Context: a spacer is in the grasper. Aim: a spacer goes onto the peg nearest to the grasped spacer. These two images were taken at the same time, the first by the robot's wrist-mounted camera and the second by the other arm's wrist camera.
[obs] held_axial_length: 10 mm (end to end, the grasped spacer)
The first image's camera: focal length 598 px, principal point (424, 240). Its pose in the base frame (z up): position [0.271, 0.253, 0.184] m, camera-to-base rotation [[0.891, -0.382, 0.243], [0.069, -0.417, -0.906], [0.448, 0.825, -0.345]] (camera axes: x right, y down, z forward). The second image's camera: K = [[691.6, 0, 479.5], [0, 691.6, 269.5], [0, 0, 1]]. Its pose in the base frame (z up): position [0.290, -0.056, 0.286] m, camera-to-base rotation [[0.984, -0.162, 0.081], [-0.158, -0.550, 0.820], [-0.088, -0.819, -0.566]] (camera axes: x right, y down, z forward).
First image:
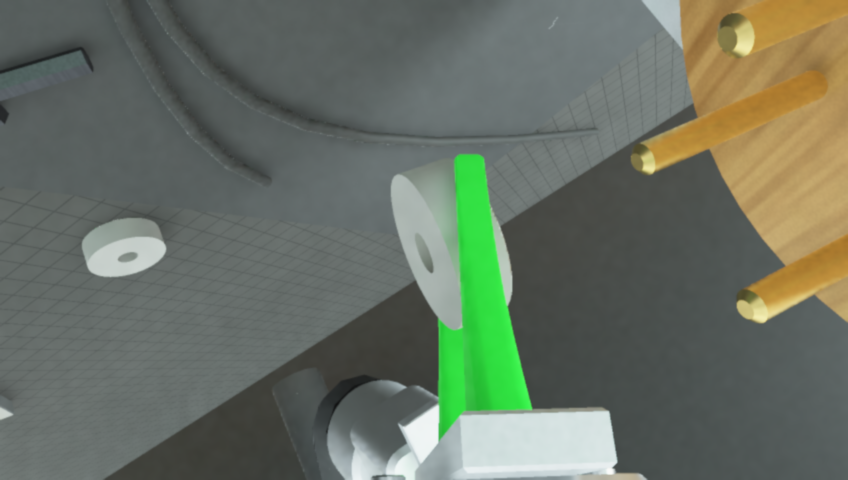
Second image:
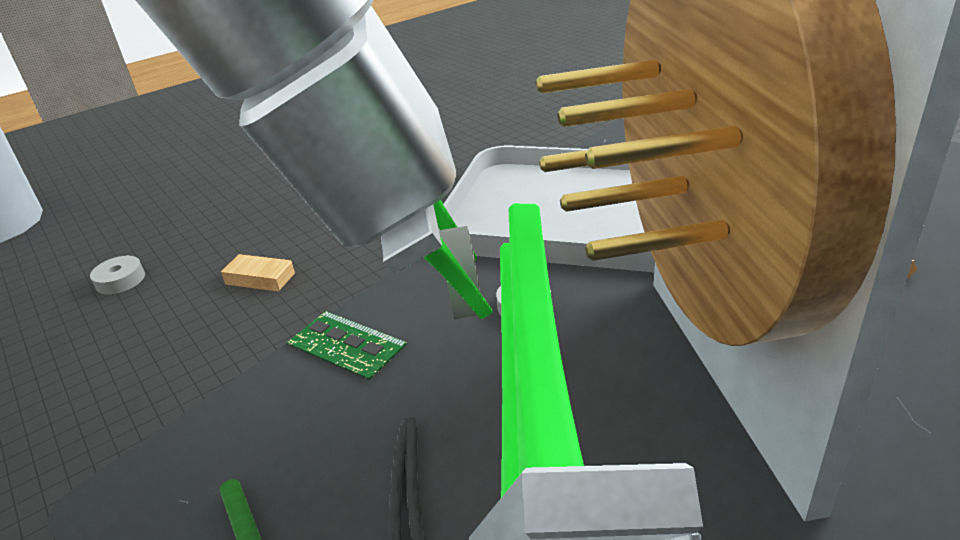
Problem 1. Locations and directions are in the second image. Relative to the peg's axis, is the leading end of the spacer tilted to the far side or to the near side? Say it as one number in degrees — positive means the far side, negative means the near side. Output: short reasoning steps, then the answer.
If it were straight, the spacer would be seen about 86° from end-on
It's seen about 88° from end-on
Its back end leans 88 - 86 = 2° to the far side, so its leading end points to the near side
Answer: -2

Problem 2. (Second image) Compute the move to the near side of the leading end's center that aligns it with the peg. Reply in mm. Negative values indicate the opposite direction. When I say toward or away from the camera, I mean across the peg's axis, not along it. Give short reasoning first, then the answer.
The second image: leading end at (474, 270), peg at (586, 251)
The first image: leading end at (471, 234), peg at (637, 162)
Let g be the gap along the axis, d the offset away from the second image's camera, and s the offset downward in the second image
s ≈ 0.0 mm
In the second image it looks 39.9 mm out along the axis: 0.97 g + 0.23 d = 39.9
In the first image it looks 0.0 mm across the axis (down is positive): -0.81 d - 0.59 s = 0.0
Solving: g = 41.1 mm, d = 0.0 mm
Answer: 0.0

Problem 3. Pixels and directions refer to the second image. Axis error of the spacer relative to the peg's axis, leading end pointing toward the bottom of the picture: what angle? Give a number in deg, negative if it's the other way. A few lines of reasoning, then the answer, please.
Leading end at (474, 270)
10 mm back along its center line: (447, 274)
If it were straight, that would be at (447, 274)
The difference has a component of 0.4 px toward the bottom of the picture
At about 2.81 px/mm, that's 0.4 / 2.81 = 0.1 mm
Its back end leans asin(0.1 / 10) = 1° that way, so its leading end points toward the top of the picture
Answer: -1
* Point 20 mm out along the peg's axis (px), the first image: (559, 195)
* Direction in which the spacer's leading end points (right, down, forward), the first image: [0.90, -0.35, 0.25]
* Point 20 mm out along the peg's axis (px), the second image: (532, 260)
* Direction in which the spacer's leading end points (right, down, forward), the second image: [0.98, -0.18, 0.04]
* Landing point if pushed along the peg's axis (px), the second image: (586, 251)
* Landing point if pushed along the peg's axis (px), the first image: (637, 162)
